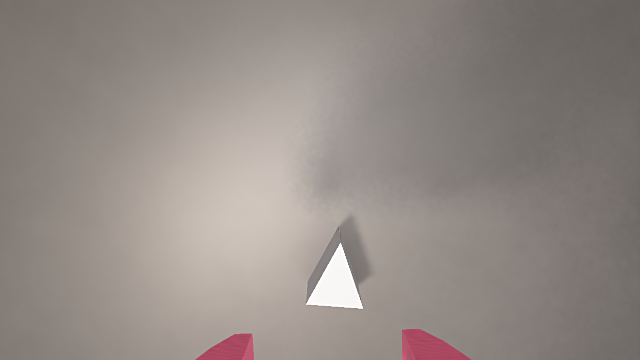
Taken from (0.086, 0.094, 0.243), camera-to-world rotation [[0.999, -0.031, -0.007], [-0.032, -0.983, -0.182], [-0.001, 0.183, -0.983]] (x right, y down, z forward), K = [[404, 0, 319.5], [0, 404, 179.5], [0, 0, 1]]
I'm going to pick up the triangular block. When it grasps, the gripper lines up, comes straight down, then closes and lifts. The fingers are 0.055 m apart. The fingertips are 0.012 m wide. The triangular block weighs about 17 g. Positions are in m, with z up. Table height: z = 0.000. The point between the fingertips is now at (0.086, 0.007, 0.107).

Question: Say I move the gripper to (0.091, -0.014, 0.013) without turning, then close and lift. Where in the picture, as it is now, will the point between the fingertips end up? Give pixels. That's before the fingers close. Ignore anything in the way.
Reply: (333, 285)

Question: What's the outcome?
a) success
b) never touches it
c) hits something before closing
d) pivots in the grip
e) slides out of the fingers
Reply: a
